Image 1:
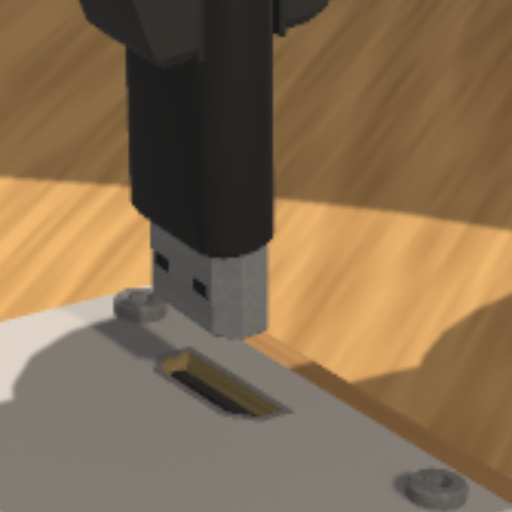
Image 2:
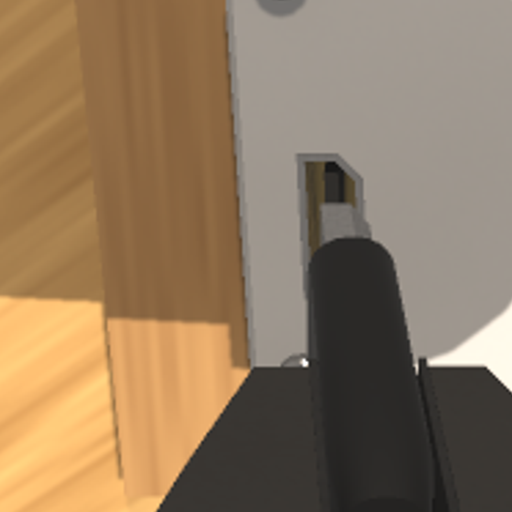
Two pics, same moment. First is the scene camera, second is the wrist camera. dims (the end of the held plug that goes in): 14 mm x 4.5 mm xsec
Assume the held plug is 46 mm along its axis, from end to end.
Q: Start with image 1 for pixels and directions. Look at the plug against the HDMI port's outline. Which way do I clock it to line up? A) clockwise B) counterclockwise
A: B
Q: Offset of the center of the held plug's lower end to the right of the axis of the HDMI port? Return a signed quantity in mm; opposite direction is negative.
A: -1.6
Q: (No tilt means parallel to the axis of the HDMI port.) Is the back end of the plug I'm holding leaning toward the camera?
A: Yes.
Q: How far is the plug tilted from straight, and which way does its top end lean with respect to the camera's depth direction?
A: 5 degrees, top end toward the camera
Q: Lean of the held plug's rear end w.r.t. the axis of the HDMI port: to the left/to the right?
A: Left
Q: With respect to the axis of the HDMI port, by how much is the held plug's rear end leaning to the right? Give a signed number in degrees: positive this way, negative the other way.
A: -5
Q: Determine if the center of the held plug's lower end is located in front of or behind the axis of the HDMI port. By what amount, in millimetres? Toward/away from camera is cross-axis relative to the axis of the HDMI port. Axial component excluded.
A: In front, 0.6 mm
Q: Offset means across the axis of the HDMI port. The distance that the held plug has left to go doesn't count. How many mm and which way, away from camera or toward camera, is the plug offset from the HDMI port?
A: 0.6 mm toward the camera.
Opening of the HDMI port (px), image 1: (214, 386)
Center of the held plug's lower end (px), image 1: (202, 308)
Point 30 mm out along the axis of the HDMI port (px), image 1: (240, 80)
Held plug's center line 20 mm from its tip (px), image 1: (198, 110)
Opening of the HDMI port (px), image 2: (332, 228)
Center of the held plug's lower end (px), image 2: (344, 271)
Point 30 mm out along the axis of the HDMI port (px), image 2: (305, 391)
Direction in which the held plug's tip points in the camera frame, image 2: [0.01, -0.34, 0.94]
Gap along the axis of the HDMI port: 8.1 mm
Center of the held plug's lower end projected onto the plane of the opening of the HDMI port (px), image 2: (349, 233)
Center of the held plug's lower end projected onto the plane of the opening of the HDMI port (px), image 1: (196, 387)
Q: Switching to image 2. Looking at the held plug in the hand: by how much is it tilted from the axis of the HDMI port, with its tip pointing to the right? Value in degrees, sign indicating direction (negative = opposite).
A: -7
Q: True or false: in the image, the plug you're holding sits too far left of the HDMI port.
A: False
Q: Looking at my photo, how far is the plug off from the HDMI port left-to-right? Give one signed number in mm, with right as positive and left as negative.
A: +1.7 mm
